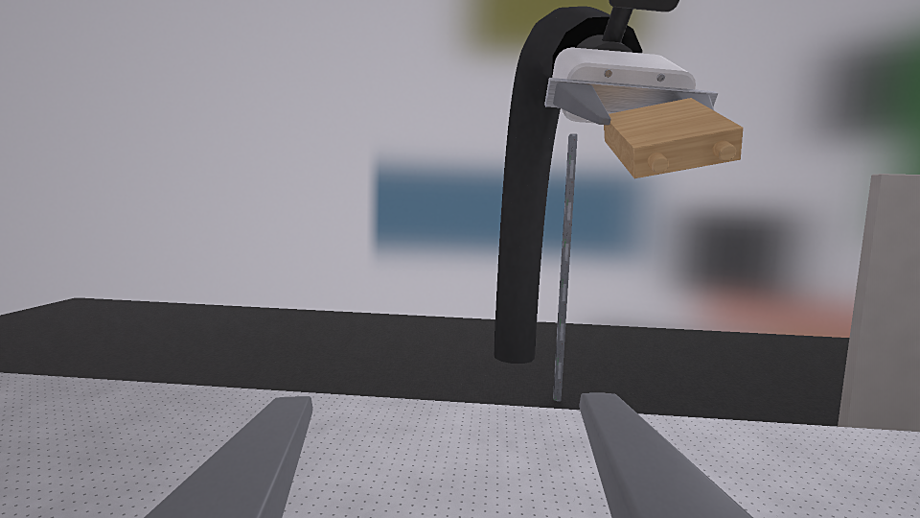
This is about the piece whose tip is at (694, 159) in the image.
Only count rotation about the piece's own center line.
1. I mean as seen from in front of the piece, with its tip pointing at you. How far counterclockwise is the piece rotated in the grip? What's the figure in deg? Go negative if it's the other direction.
16

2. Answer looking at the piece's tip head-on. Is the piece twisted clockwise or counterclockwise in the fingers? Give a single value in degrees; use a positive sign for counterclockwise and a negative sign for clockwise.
16
